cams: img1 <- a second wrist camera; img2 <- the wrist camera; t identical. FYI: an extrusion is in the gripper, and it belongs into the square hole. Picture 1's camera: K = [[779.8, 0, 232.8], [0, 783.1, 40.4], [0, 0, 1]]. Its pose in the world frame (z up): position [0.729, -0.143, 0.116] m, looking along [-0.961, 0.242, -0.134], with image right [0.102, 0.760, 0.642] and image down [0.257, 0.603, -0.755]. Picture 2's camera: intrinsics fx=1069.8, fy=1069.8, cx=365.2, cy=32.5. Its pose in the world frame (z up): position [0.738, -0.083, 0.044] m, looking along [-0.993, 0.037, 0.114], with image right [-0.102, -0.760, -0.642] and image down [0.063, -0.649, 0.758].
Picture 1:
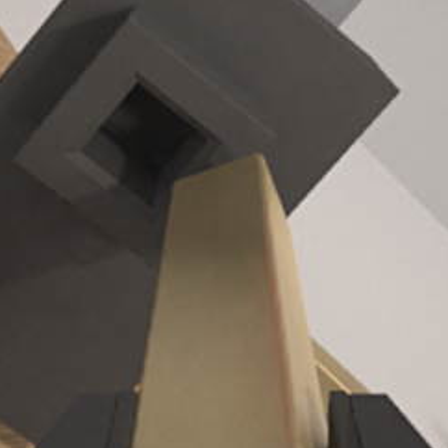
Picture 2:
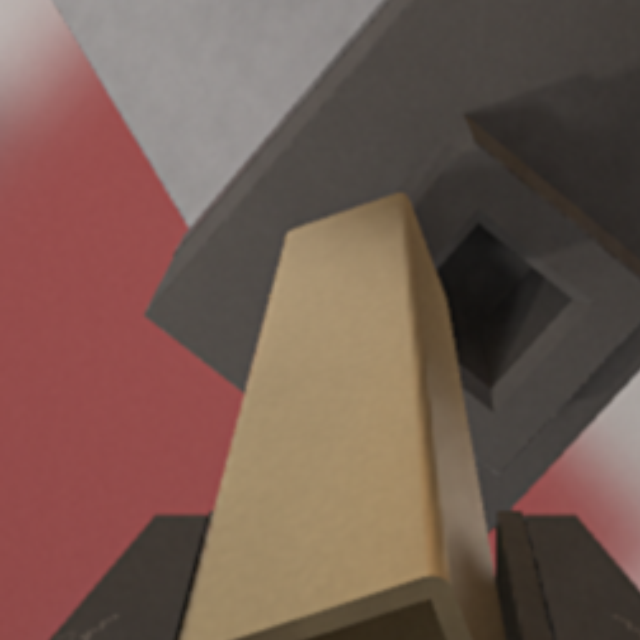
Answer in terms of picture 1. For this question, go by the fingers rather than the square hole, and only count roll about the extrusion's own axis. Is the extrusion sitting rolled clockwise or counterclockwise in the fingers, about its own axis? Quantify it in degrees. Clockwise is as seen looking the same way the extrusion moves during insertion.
20 degrees counterclockwise
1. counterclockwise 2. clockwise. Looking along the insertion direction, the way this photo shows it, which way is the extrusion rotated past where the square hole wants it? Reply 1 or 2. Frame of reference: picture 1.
2
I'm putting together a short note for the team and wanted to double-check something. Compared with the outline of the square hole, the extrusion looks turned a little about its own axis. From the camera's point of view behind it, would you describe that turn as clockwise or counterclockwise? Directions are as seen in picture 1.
Clockwise
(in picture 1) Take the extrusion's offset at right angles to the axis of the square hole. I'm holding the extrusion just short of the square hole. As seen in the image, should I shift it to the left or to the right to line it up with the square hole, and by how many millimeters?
To the left, 16 mm
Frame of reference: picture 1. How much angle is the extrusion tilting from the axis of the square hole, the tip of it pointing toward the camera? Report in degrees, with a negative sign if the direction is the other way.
1
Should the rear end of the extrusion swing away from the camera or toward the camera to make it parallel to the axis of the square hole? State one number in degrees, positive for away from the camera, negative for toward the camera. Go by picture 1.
-1
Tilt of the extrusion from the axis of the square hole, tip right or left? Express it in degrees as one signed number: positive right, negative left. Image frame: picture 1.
-1
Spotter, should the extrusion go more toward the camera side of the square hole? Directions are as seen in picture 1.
Yes
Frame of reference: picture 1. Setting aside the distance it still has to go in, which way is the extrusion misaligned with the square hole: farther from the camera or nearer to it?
Farther
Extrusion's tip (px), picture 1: (232, 209)
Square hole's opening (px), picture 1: (143, 148)
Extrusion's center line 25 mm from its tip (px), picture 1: (234, 290)
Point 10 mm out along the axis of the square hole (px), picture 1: (136, 169)
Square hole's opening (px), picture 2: (486, 312)
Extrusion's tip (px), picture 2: (366, 270)
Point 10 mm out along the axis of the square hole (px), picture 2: (495, 347)
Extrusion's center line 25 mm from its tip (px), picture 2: (364, 363)
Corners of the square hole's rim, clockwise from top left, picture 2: (479, 226), (575, 304), (492, 395), (397, 319)
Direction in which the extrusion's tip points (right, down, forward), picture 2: [0.01, -0.12, 0.99]
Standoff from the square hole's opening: 7 mm
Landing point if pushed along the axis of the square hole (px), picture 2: (366, 250)
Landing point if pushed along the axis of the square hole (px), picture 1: (232, 193)
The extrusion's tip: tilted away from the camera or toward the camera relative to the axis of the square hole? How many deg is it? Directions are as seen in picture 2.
1 degree away
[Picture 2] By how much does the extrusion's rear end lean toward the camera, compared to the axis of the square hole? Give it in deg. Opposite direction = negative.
1
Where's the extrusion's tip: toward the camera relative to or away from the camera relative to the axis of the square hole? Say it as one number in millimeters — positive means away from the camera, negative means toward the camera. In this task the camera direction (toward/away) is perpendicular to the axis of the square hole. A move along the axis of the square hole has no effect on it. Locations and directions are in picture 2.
-10
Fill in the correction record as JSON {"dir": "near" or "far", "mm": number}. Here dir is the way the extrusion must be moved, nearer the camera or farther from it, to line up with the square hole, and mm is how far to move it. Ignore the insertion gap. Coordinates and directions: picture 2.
{"dir": "far", "mm": 10}
